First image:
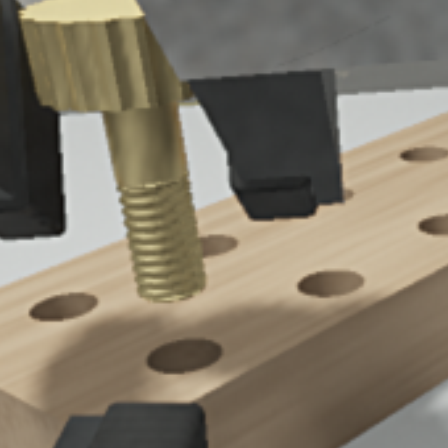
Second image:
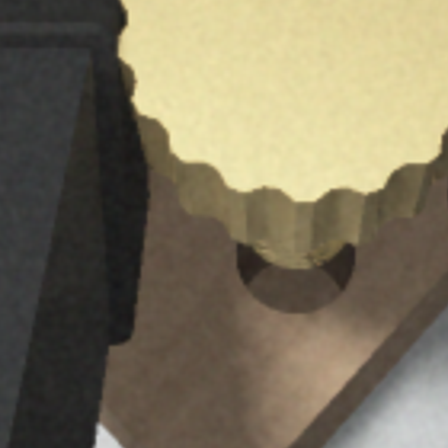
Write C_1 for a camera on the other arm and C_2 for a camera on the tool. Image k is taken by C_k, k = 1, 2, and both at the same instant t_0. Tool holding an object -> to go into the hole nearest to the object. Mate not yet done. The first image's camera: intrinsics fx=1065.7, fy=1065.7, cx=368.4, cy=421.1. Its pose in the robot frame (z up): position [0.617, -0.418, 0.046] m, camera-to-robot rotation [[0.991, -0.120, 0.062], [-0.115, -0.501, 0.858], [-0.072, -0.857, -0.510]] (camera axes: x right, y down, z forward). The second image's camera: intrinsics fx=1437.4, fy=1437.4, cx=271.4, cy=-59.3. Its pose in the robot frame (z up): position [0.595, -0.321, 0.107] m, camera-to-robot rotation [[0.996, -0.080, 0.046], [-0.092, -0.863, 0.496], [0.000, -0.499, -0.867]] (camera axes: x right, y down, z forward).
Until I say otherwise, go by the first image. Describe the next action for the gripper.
It's lined up and straight, so guide it straight in.
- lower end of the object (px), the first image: [172, 289]
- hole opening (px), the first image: [184, 355]
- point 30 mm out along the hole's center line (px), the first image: [147, 148]
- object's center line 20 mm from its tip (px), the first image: [146, 145]
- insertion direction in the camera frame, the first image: [0.07, 0.86, 0.51]
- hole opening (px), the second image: [295, 254]
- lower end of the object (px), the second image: [297, 215]
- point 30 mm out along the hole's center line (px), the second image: [301, 129]
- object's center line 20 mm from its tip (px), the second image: [300, 126]
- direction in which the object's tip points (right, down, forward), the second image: [0.00, 0.50, 0.87]
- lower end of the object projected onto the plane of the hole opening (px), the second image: [295, 252]
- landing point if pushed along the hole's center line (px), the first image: [184, 355]
